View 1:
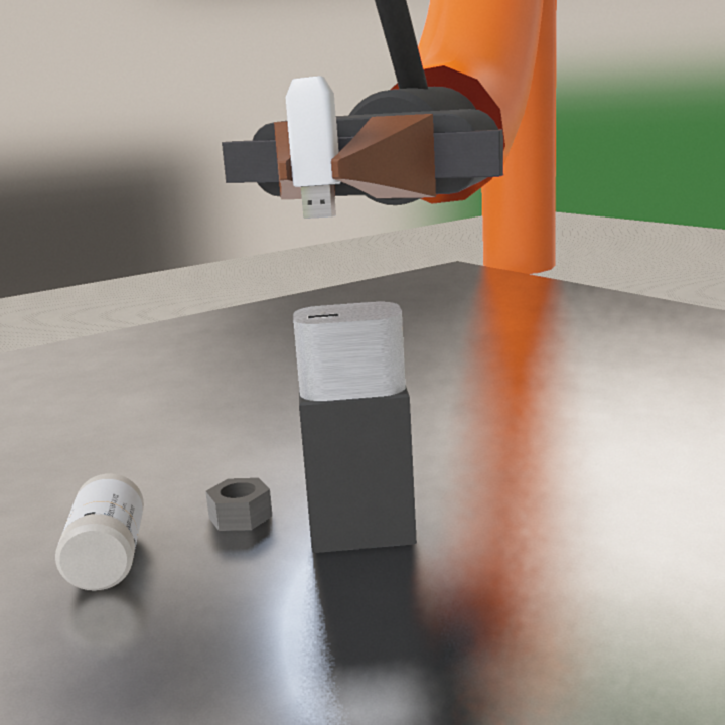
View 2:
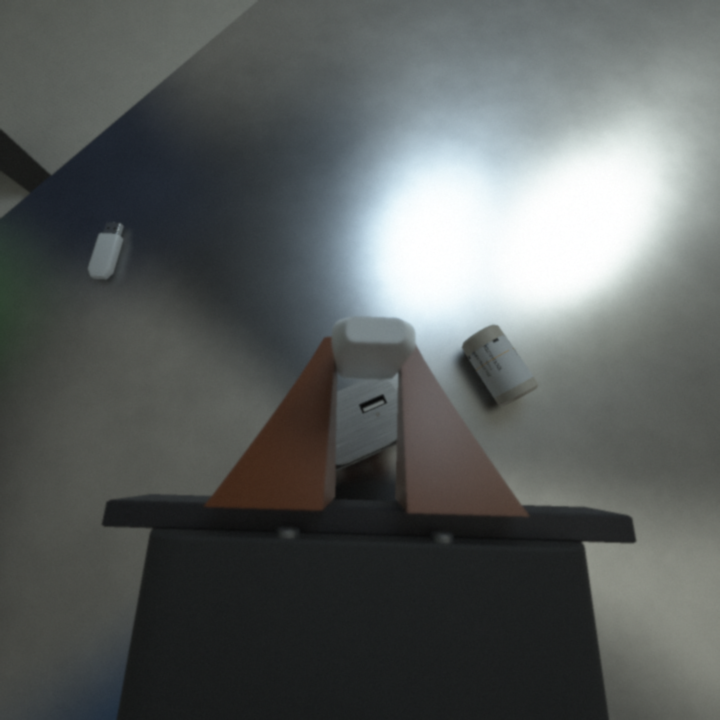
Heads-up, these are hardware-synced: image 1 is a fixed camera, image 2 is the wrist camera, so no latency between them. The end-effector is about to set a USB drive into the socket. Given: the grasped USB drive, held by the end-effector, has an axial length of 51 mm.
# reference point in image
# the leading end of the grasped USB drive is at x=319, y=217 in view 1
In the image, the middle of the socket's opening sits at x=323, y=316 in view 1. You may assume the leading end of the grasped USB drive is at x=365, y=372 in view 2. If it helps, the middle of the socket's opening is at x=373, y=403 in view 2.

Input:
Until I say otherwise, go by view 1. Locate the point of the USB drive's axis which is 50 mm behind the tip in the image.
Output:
x=308, y=79
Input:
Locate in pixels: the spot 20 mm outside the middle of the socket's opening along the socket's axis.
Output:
x=319, y=266
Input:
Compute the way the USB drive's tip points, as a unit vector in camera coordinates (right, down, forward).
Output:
[0.07, 0.97, 0.21]
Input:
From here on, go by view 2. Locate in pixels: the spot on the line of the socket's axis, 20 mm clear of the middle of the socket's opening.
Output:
x=374, y=395
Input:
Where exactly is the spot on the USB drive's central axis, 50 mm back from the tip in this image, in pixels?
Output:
x=375, y=330
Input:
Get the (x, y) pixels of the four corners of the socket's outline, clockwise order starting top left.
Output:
x=358, y=404, x=383, y=393, x=387, y=403, x=362, y=414
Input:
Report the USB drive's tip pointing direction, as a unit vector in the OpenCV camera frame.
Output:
[-0.03, 0.21, 0.98]
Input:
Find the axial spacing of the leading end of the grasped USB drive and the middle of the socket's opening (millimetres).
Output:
39.8 mm
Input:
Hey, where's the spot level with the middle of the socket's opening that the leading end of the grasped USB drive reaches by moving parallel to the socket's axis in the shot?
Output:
x=365, y=395
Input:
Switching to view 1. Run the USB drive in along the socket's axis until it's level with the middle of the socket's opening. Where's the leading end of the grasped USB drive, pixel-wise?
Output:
x=327, y=319
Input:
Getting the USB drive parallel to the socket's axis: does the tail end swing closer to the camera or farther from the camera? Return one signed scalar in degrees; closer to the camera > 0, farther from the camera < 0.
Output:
+5
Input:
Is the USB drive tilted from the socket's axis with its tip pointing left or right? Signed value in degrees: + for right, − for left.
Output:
0
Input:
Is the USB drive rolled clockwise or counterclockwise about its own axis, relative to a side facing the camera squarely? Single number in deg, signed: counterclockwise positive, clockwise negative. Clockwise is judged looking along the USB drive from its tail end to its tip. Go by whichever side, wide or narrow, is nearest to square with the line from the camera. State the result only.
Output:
-24
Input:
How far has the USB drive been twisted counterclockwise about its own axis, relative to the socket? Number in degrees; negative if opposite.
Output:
-25
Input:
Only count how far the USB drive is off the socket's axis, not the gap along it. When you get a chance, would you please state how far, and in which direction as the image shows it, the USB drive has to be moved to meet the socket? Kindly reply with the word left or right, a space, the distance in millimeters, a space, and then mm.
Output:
left 1.5 mm
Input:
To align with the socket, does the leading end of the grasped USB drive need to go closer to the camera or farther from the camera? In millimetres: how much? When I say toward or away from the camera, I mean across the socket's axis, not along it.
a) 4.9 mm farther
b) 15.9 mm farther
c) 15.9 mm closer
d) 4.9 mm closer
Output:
a
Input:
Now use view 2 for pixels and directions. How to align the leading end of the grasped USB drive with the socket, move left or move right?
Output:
Right
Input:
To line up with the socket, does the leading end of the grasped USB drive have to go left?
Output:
No
